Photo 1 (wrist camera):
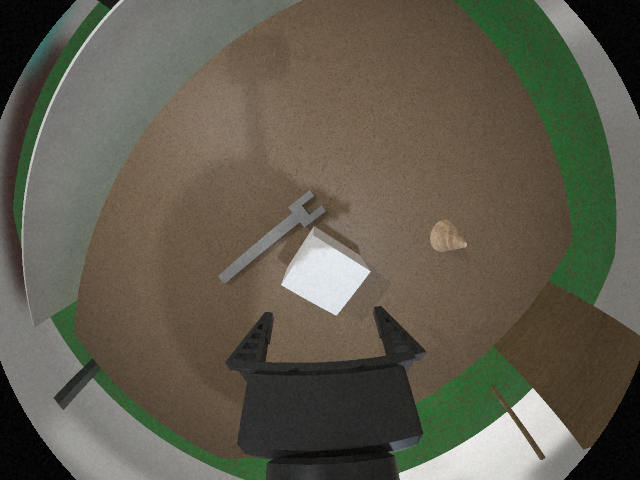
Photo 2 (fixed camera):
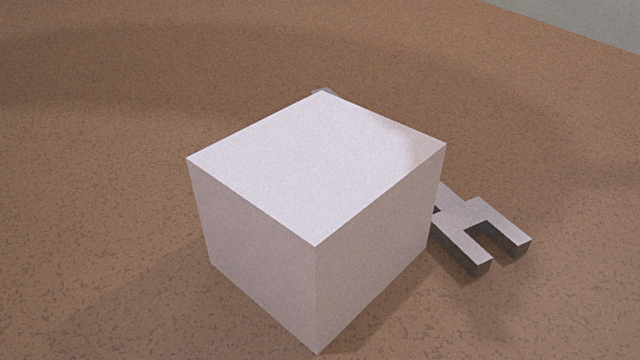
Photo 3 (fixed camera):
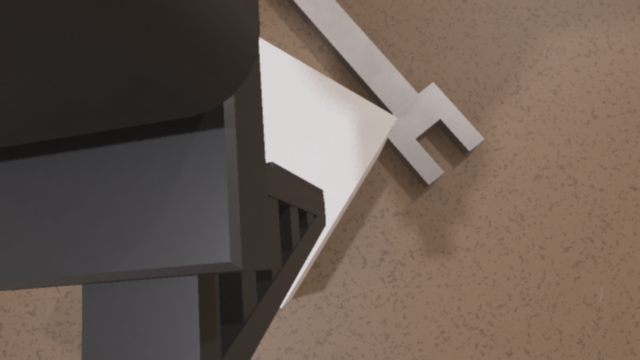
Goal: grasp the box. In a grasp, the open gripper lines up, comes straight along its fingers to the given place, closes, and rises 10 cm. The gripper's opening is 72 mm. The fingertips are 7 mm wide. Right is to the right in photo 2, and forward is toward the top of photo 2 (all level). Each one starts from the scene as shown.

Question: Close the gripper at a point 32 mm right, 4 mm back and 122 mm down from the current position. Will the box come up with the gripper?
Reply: No.

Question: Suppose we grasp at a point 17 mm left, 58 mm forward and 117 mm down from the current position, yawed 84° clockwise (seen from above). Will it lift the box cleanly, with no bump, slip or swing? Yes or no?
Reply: No

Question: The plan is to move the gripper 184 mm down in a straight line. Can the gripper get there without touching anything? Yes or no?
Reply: No
